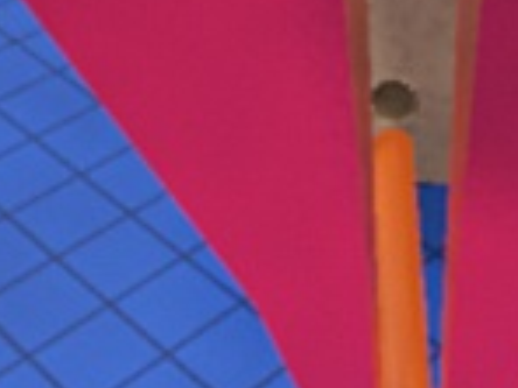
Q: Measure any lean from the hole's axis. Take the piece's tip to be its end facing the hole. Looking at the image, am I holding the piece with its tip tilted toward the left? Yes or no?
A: Yes

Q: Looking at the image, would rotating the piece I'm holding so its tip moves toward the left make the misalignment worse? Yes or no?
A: Yes
